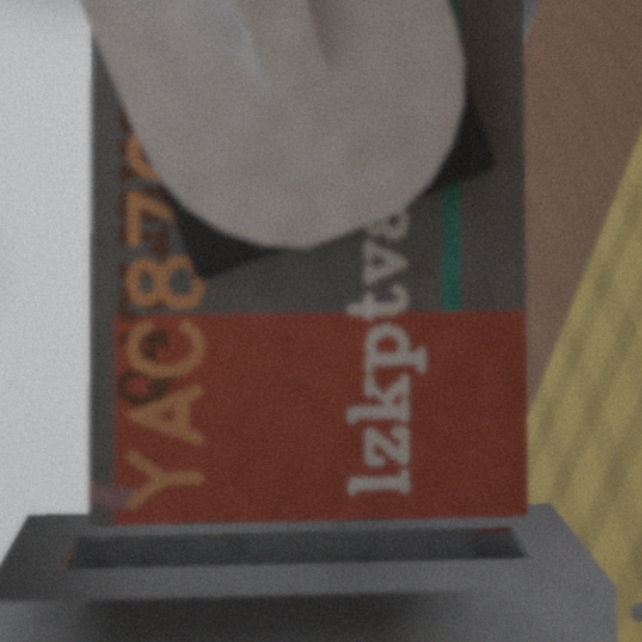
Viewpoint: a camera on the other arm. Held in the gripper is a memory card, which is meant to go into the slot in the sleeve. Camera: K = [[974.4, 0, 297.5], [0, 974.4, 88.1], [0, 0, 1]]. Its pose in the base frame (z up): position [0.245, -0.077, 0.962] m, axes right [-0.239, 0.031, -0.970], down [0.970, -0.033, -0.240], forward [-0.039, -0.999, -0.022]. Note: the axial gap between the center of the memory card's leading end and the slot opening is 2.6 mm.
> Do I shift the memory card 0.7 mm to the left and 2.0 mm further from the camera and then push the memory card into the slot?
Yes. It's already straight, so go ahead.
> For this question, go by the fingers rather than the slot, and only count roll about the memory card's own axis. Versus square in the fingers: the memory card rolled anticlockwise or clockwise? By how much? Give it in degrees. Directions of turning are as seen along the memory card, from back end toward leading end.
0 deg
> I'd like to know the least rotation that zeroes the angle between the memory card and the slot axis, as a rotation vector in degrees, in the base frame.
[0, 0, 0]
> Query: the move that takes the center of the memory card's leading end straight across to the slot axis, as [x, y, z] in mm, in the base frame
[0.2, -2.0, 0.6]
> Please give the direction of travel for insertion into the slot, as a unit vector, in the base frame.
[0.97, 0.00, -0.24]
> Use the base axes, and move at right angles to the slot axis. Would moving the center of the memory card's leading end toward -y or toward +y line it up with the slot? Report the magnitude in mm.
-y, 2.0 mm
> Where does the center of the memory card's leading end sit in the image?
(309, 515)
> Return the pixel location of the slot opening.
(297, 547)
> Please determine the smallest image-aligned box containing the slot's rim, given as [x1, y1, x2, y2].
[64, 528, 527, 567]
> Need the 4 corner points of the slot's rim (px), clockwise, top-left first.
(77, 538), (509, 528), (527, 556), (64, 567)
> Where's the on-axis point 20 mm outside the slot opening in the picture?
(296, 198)
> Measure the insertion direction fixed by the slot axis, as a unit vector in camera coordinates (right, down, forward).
[0.00, 1.00, -0.03]
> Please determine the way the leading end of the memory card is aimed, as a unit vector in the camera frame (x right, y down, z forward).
[0.00, 1.00, -0.03]
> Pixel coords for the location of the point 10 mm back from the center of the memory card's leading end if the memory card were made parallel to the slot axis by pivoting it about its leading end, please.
(309, 333)
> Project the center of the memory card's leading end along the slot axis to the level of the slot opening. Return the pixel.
(309, 562)
